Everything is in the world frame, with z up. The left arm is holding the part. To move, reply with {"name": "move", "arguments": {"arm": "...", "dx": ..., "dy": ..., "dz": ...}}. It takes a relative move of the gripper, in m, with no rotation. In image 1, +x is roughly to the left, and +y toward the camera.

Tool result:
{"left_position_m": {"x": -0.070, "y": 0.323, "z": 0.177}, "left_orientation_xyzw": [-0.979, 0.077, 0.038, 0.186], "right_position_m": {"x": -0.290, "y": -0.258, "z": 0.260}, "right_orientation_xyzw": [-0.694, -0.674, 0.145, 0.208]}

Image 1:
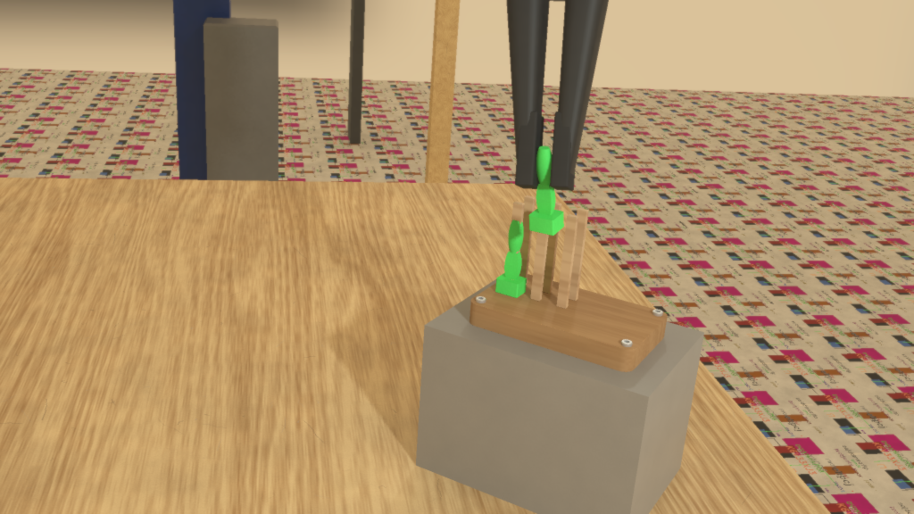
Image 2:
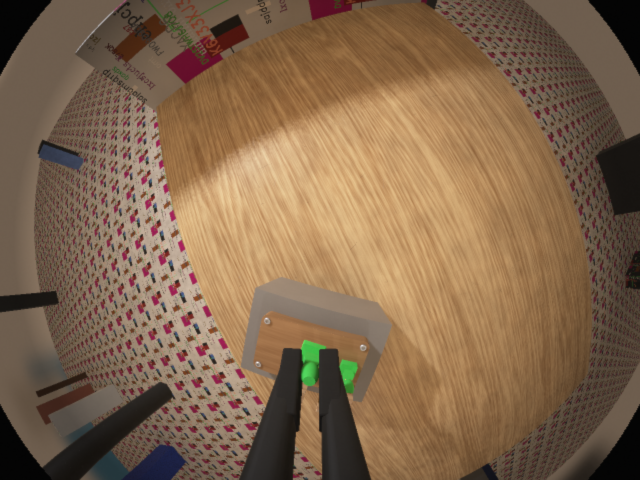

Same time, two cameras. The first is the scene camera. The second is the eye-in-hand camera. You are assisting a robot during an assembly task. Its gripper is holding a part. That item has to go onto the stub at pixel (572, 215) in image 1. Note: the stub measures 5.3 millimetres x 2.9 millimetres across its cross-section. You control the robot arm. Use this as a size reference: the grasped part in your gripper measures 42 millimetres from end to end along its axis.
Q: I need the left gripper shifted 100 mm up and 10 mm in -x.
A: {"name": "move", "arguments": {"arm": "left", "dx": -0.010, "dy": 0.000, "dz": 0.100}}
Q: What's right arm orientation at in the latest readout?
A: [-0.694, -0.674, 0.145, 0.208]
